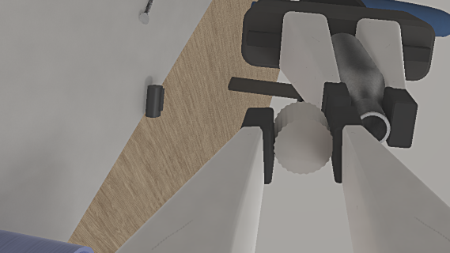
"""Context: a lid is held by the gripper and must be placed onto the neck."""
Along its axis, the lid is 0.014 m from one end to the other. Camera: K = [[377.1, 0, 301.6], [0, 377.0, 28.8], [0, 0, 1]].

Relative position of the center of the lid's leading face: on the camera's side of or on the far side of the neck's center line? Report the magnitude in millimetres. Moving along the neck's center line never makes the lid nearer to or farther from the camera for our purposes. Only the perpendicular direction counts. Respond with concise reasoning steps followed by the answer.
Leading end at (300, 126), neck at (371, 129)
Gap along the axis ≈ 0.9 mm
Pushed straight on, it lands at (300, 125)
Its miss has a component of 17.1 px towards the camera
Scale that way ≈ 2.71 px/mm
Offset = 17.1 / 2.71 = 6.3 mm
Final answer: Camera's side, 6.3 mm
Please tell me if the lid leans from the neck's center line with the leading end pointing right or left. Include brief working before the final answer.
Leading end at (300, 126)
10 mm back along its center line: (302, 140)
If it were straight, that would be at (300, 140)
The difference has a component of 2.6 px right
At about 3.16 px/mm, that's 2.6 / 3.16 = 0.8 mm
Its rear end leans asin(0.8 / 10) = 5° that way, so its leading end points left
Final answer: Left
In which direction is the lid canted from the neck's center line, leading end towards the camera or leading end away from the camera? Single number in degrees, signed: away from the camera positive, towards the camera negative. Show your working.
Leading end at (300, 126)
10 mm back along its center line: (302, 140)
If it were straight, that would be at (300, 140)
The difference has a component of 0.6 px away from the camera
At about 2.95 px/mm, that's 0.6 / 2.95 = 0.2 mm
Its rear end leans asin(0.2 / 10) = 1° that way, so its leading end points towards the camera
Final answer: -1
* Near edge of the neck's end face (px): (368, 112)
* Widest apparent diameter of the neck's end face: 37 px
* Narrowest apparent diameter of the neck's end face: 34 px
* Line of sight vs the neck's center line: 28°
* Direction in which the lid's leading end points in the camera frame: [-0.08, -0.19, 0.98]
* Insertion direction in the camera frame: [0.00, -0.19, 0.98]
